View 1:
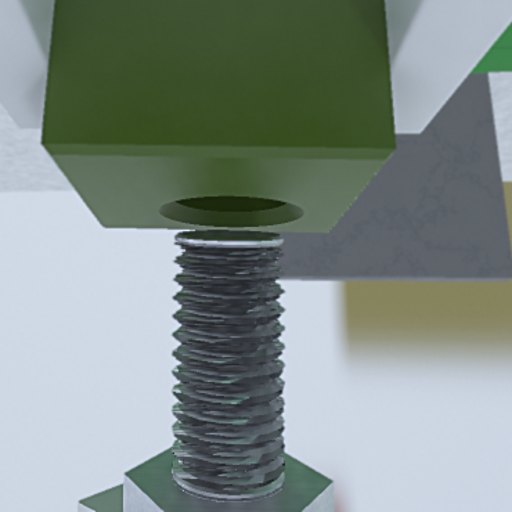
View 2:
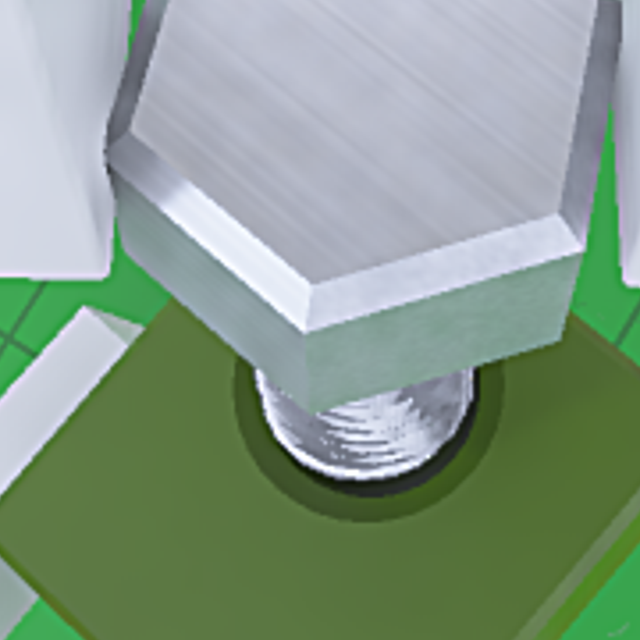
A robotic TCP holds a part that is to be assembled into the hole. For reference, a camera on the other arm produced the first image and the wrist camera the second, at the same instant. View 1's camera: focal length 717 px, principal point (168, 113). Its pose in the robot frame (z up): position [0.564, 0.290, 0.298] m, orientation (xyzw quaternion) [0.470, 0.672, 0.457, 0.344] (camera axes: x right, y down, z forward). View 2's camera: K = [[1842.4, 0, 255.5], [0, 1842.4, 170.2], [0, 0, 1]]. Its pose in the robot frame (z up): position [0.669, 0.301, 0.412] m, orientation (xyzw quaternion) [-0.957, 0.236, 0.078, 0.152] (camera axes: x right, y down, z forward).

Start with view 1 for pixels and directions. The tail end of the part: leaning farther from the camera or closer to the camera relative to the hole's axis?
Farther
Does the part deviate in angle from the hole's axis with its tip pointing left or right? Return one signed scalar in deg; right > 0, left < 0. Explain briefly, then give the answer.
Tip at (228, 233)
30 mm back along its center line: (227, 453)
If it were straight, that would be at (227, 468)
The difference has a component of 0.2 px right
At about 7.58 px/mm, that's 0.2 / 7.58 = 0.0 mm
Its tail end leans asin(0.0 / 30) = 0° that way
Answer: 0
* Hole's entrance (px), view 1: (230, 213)
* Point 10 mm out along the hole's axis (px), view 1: (230, 284)
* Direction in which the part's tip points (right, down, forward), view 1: [0.01, -1.00, 0.09]
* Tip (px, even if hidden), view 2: (362, 380)
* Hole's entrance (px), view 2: (366, 383)
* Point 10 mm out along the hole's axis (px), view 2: (343, 362)
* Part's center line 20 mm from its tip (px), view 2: (364, 273)
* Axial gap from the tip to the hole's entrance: 3.0 mm
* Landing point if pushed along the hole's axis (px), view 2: (369, 386)
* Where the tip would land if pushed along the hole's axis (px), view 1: (228, 213)
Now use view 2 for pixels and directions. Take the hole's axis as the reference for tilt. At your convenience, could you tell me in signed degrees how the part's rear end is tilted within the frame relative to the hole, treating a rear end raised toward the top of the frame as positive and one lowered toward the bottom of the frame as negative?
+11°
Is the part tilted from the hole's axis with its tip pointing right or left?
Left
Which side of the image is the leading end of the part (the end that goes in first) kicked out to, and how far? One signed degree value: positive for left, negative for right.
10°
